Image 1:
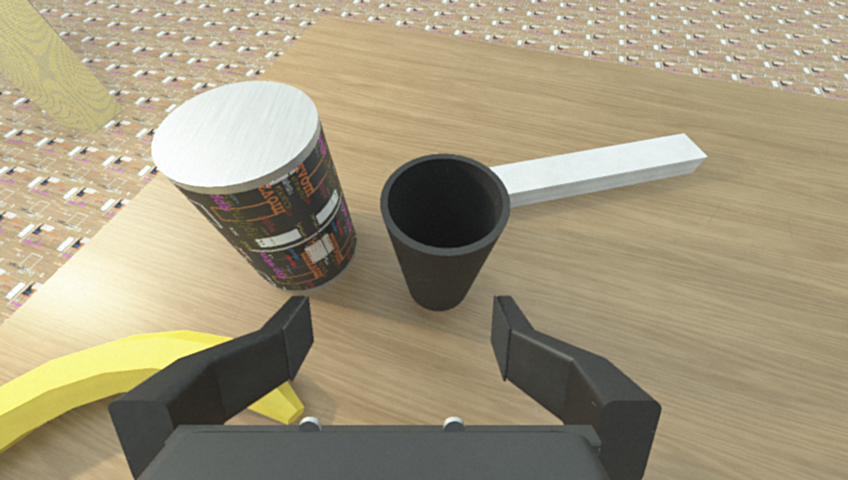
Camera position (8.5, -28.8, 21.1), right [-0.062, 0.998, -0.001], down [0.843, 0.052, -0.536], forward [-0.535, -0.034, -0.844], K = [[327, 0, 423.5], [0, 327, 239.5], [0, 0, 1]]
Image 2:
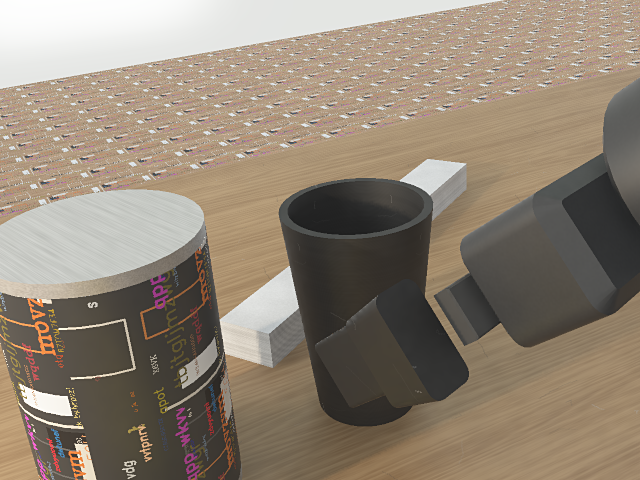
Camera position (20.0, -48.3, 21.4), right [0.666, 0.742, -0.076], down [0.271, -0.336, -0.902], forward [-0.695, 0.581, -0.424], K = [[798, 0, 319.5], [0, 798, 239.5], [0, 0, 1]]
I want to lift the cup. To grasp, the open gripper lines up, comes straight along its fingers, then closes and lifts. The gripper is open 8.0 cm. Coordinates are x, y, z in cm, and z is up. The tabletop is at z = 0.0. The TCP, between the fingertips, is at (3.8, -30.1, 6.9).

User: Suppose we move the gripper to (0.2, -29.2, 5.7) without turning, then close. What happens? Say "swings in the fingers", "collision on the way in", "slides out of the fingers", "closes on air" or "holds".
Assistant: holds

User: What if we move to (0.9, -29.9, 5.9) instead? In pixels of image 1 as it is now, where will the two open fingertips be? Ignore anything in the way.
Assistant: (335, 271) and (489, 271)

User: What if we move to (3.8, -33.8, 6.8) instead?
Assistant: (233, 315) and (410, 314)

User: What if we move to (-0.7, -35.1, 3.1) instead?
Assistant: (268, 264) and (396, 264)

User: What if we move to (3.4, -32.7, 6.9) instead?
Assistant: (257, 307) and (433, 307)

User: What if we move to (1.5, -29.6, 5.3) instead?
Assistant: (341, 288) and (493, 288)

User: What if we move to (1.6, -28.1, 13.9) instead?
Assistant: (327, 174) and (596, 174)

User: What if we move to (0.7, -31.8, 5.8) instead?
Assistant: (301, 266) and (453, 266)

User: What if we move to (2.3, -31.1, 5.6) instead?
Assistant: (307, 297) and (466, 297)
